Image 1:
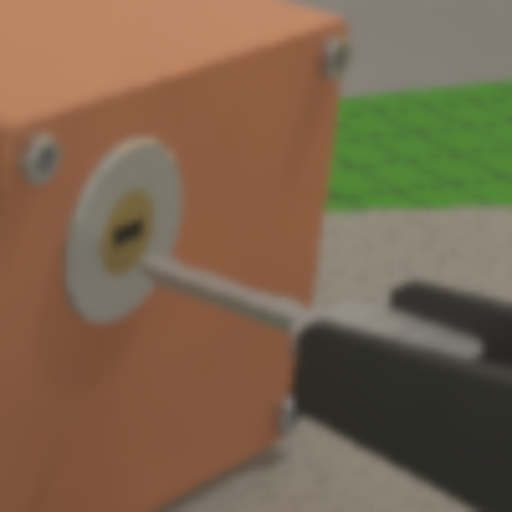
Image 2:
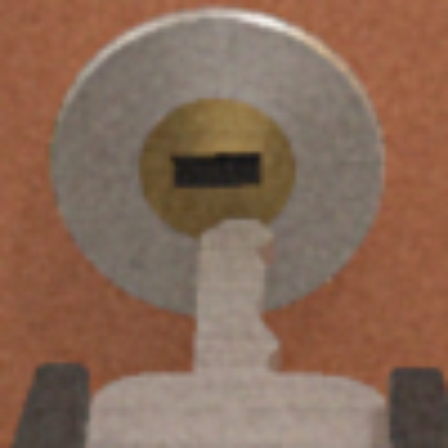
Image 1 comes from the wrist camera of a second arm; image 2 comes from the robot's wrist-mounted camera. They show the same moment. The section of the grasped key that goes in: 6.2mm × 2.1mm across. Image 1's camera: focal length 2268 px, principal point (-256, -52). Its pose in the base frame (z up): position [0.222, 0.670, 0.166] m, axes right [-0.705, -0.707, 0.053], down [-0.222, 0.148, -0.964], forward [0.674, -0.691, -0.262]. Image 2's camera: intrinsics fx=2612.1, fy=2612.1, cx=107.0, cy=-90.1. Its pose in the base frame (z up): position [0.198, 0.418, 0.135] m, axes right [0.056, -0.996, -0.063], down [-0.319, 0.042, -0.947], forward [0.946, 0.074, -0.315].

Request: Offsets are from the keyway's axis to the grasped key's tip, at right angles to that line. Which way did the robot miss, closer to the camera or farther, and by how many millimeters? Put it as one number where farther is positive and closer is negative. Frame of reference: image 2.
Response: +4.1 mm
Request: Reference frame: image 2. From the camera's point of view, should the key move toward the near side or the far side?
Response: Toward the near side.
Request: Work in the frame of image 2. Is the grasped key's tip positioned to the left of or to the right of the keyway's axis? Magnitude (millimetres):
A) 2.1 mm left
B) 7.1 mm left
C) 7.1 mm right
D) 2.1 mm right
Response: D
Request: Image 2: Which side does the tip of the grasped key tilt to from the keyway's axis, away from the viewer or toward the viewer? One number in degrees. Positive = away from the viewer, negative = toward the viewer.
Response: 1
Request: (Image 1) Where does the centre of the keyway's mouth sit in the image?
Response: (127, 232)
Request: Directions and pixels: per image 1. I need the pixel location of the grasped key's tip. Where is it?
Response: (145, 263)
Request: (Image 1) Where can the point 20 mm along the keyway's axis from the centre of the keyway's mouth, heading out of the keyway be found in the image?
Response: (253, 279)
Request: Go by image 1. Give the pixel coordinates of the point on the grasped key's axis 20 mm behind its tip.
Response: (272, 309)
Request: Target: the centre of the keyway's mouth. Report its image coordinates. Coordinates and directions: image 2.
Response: (217, 170)
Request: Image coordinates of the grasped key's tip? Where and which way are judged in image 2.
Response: (242, 231)
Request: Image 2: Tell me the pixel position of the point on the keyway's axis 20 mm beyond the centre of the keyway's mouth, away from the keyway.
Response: (212, 287)
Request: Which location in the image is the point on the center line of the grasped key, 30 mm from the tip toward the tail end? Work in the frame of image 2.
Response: (239, 419)
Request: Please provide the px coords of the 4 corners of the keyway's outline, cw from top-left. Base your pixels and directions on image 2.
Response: (170, 154), (261, 151), (263, 186), (173, 189)
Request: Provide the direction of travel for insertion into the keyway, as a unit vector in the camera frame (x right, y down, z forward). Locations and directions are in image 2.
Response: [0.06, -0.32, 0.95]
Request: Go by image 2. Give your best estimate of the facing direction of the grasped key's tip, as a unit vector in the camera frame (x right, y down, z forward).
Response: [0.06, -0.30, 0.95]
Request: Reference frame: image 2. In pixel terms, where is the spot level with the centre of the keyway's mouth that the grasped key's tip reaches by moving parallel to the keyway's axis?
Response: (242, 219)
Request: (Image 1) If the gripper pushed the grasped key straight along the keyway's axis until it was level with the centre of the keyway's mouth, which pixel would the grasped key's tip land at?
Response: (132, 258)
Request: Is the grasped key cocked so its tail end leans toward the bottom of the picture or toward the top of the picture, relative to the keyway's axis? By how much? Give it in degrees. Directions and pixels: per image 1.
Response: Up, 1 deg
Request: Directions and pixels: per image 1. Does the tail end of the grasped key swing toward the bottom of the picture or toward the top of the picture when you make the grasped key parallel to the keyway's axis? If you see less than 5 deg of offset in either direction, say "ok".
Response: ok
